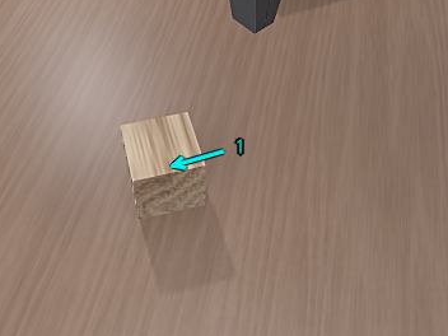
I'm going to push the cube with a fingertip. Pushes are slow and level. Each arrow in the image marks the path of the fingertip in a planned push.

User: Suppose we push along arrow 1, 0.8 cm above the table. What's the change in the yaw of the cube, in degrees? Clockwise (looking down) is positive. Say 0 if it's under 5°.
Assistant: -27
